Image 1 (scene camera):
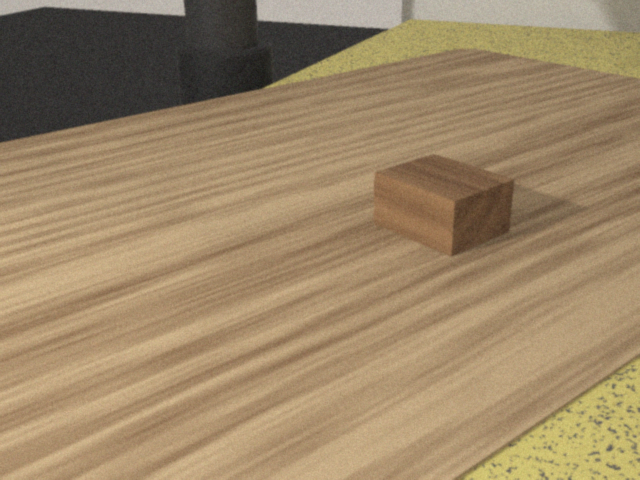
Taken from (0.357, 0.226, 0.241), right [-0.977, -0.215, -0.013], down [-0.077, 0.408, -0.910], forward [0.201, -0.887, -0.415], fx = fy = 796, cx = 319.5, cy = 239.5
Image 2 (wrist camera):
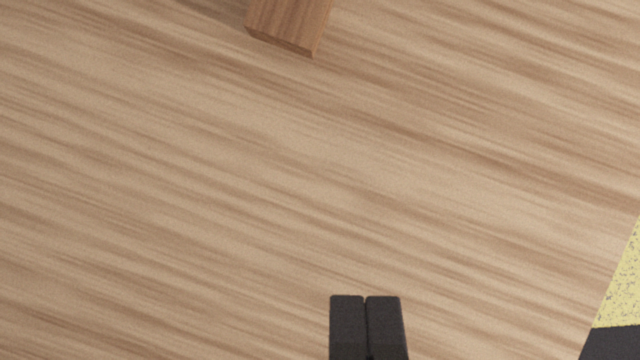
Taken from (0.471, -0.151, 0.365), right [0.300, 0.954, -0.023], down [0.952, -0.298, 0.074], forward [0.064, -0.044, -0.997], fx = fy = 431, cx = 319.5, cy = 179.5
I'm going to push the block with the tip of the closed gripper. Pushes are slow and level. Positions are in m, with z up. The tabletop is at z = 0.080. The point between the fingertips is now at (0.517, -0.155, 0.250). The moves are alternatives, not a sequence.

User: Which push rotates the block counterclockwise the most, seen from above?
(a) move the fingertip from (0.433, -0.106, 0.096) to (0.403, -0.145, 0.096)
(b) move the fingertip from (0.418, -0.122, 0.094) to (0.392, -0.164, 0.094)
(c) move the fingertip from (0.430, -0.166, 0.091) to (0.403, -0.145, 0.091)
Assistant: (c)

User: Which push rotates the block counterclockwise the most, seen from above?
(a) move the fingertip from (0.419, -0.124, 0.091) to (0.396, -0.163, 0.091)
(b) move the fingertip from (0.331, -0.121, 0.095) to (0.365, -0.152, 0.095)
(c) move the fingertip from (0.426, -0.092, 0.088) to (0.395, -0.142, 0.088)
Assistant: (b)

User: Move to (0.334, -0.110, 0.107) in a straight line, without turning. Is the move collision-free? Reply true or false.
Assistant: true
